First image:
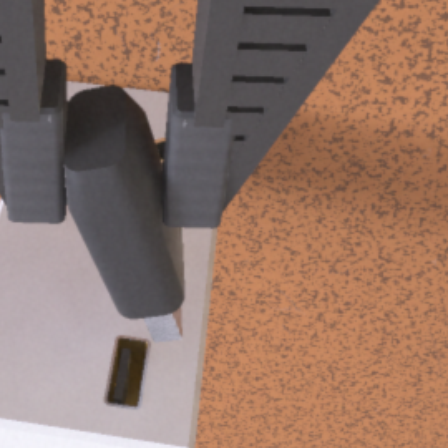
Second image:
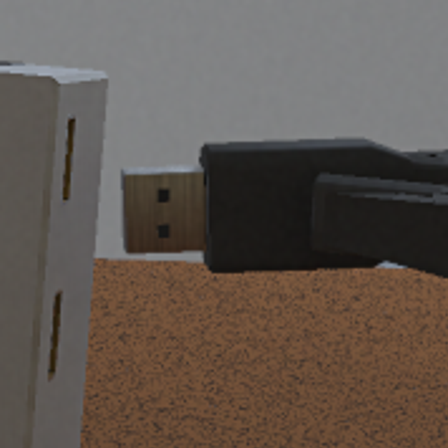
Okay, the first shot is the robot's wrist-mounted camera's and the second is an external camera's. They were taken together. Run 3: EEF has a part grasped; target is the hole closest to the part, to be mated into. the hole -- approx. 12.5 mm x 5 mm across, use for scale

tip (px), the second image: x=123, y=211
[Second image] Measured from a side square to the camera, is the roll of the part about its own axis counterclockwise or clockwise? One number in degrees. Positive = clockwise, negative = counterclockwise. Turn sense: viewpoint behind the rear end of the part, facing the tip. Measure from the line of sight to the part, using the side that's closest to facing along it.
-14
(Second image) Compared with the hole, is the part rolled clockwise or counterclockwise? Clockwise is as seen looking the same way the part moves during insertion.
counterclockwise
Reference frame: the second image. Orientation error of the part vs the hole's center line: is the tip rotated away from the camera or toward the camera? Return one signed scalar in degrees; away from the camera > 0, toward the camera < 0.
-14
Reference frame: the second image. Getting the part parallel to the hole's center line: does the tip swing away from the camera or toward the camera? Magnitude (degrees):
14 degrees away
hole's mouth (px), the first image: x=127, y=371
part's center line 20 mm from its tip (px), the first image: x=137, y=233
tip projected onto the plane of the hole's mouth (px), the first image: x=163, y=343
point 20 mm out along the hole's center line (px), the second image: x=200, y=173
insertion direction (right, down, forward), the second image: [-0.96, -0.07, 0.27]
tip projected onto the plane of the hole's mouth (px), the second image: x=58, y=204
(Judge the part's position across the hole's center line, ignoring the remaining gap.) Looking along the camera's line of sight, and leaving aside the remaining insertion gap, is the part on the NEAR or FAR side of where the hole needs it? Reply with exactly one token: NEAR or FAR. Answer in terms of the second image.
NEAR
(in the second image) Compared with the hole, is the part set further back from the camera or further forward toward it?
Further forward
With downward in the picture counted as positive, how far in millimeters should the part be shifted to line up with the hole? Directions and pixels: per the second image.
-6.7 mm
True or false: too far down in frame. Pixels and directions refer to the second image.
True
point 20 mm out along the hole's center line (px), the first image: x=132, y=294
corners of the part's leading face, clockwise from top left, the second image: x=120, y=167, x=123, y=174, x=125, y=254, x=122, y=247
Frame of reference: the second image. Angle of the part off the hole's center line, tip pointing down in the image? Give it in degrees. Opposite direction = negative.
8
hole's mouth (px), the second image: x=68, y=159
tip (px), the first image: x=167, y=308
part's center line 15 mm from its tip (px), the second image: x=225, y=207
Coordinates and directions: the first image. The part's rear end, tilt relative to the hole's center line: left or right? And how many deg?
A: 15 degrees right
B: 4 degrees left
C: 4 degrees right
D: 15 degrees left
D
